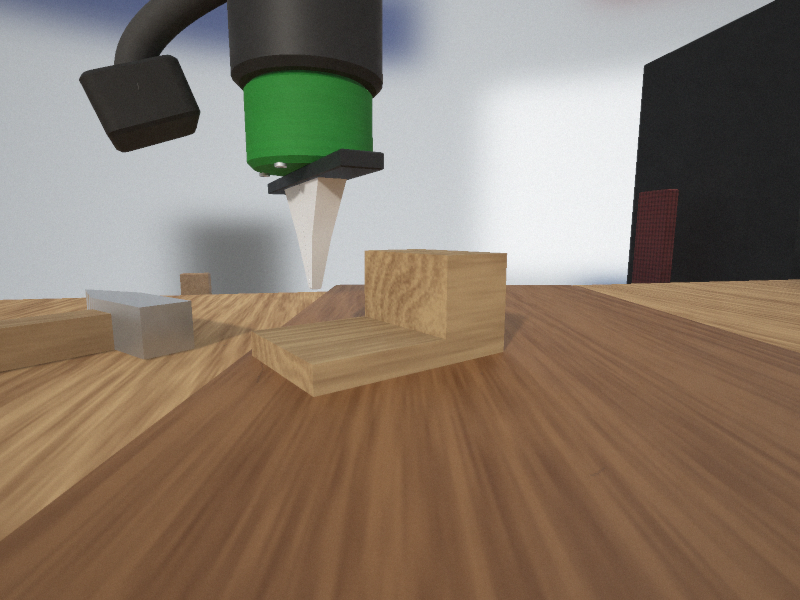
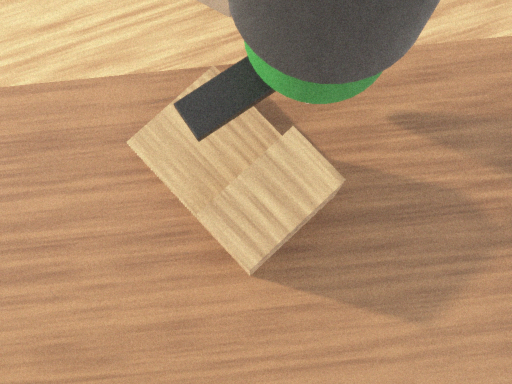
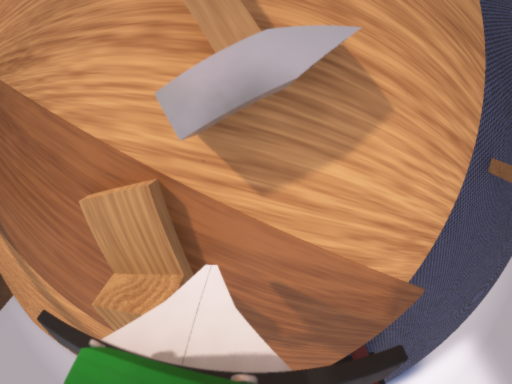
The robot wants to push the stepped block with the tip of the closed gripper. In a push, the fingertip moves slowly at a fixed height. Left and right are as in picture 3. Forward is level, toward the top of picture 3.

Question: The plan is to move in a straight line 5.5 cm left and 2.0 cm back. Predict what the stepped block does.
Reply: It slides along with almost no turn.
